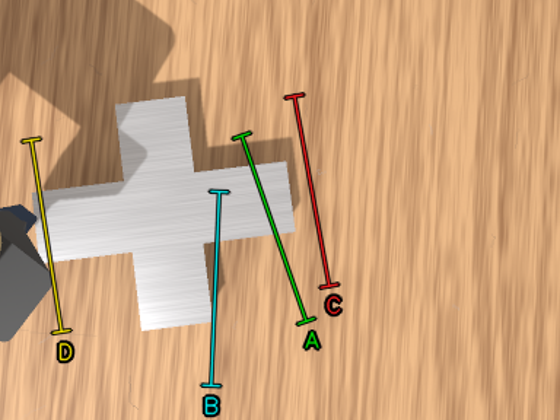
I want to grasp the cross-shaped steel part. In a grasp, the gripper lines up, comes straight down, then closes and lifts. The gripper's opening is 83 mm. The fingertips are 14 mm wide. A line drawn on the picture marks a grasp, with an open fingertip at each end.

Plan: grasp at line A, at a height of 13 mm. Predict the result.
It swings in the fingers, since they grip too far from its center of mass.
